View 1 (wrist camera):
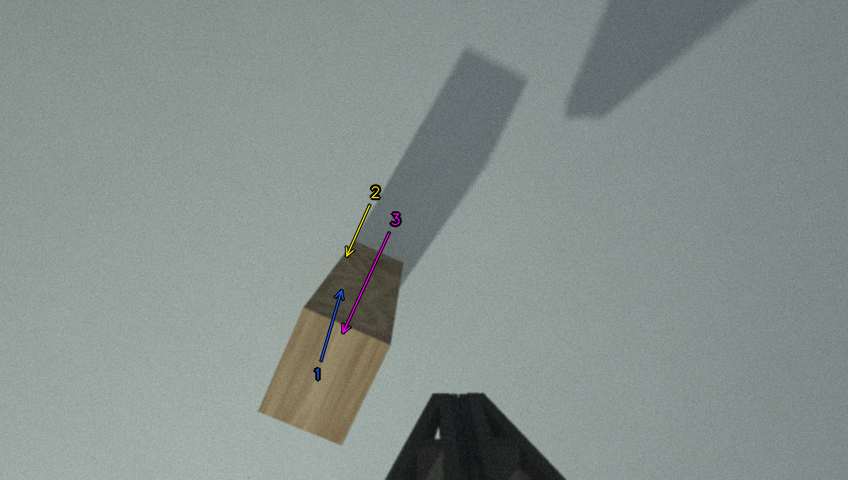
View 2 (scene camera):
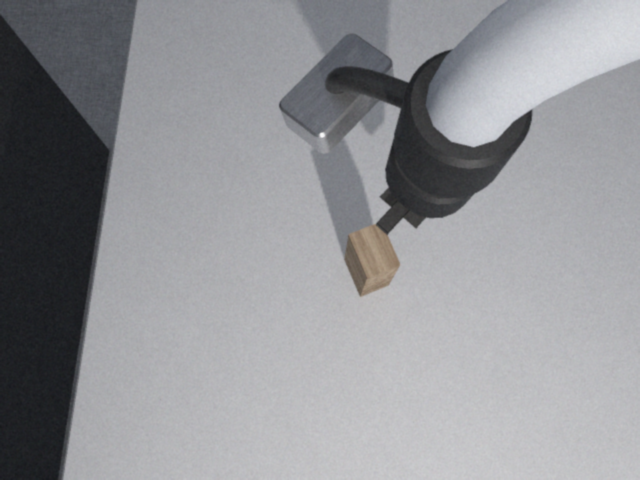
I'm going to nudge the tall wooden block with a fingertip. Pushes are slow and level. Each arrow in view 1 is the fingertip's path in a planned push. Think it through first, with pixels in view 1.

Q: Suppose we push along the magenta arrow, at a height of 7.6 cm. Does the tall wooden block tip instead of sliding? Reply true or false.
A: Center of mass: (349, 317)
Path: (389, 232) to (343, 332)
The push is 7.6 cm up, and the edge of the base is 1.8 cm past the center of mass.
Tipping takes table friction over about 0.2, and most tables have more.
Answer: true
